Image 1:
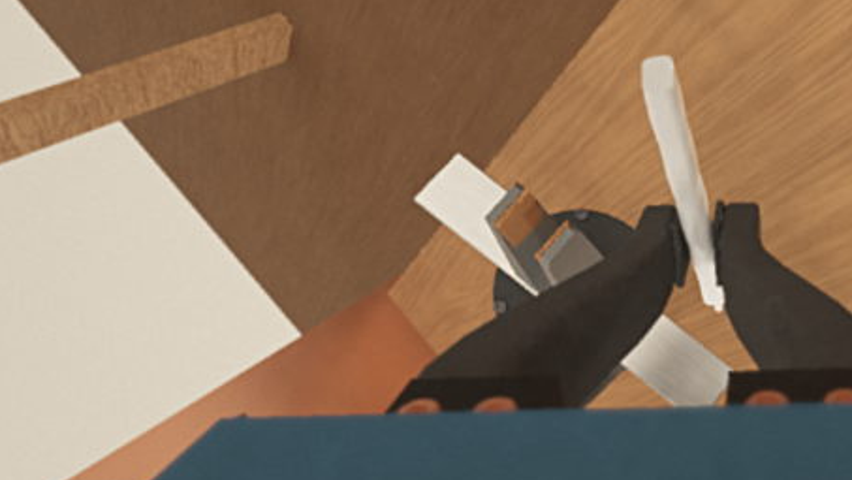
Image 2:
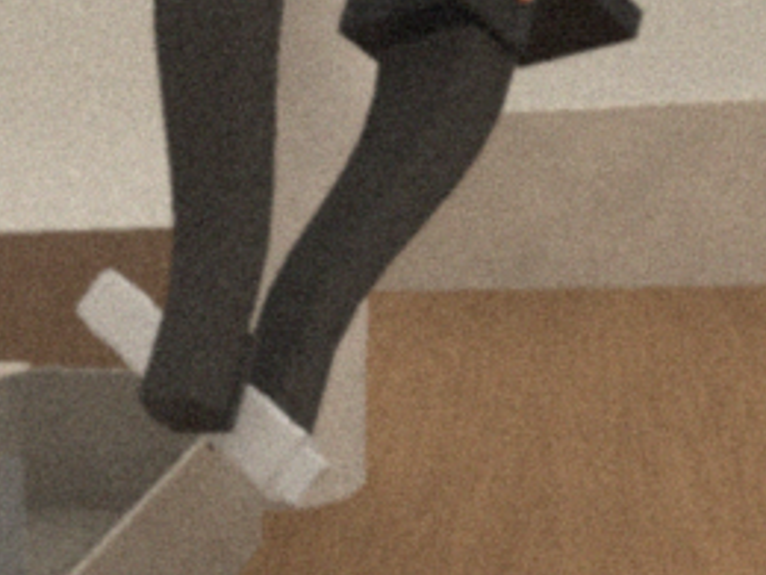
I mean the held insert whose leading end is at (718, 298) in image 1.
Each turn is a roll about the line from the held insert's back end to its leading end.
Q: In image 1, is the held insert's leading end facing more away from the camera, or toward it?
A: Away
